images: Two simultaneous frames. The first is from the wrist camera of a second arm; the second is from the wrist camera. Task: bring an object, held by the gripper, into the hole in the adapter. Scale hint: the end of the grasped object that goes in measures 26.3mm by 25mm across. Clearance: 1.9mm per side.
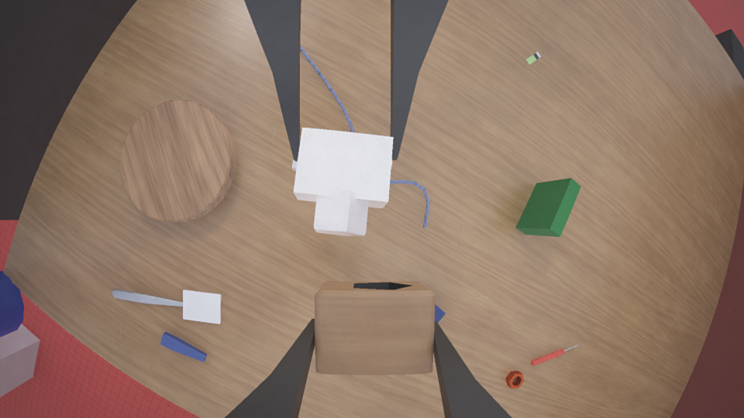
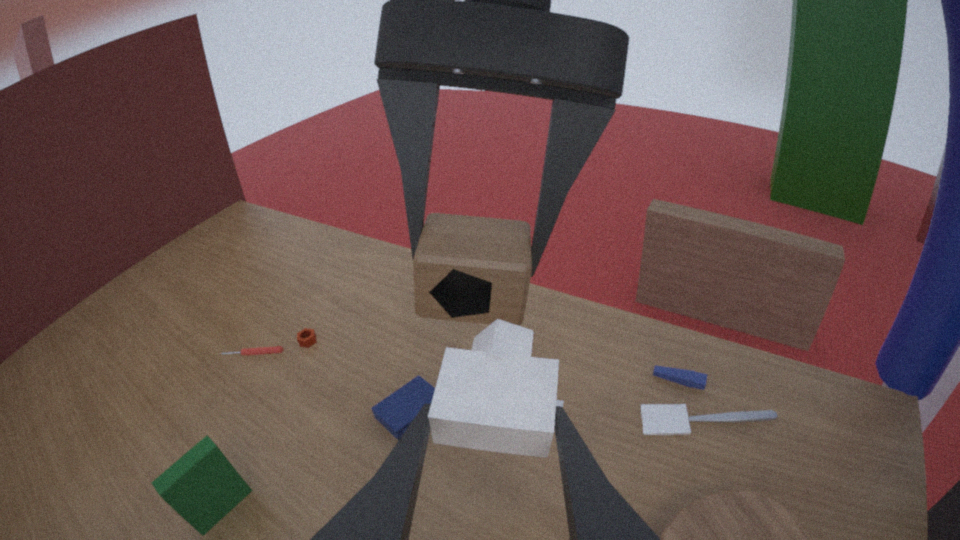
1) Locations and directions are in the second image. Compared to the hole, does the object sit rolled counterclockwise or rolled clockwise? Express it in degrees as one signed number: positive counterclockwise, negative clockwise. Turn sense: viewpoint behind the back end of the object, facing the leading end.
4
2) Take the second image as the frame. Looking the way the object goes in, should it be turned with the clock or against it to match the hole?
With it
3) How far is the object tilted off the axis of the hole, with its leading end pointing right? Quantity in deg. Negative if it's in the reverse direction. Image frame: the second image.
5
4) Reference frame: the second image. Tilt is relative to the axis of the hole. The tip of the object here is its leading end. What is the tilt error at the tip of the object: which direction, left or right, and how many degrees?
Right, 5°
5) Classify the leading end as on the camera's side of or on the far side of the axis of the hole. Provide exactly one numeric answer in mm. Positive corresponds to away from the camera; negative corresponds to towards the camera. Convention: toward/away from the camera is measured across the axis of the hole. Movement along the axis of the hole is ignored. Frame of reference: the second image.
0.2
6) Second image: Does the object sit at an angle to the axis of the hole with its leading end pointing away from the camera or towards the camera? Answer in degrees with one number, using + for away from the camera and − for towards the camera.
-4
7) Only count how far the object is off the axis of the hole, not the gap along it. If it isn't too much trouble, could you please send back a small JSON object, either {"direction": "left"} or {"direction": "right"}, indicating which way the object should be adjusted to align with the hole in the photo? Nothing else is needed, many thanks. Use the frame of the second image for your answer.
{"direction": "left"}
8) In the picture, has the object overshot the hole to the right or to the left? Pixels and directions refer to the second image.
It has overshot to the right.
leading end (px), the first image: [337, 233]
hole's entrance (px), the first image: [380, 285]
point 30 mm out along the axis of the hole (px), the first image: [381, 224]
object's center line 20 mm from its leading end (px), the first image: [341, 192]
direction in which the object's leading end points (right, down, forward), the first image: [-0.09, 0.98, -0.15]
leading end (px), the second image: [506, 339]
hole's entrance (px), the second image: [462, 295]
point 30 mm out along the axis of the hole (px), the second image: [455, 342]
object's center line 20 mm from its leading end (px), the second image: [500, 377]
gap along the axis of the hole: 25.5 mm
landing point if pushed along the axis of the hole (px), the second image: [508, 300]
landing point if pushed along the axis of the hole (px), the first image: [336, 285]
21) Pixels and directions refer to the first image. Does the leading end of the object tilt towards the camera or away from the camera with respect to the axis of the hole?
towards
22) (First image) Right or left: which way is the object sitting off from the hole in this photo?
left
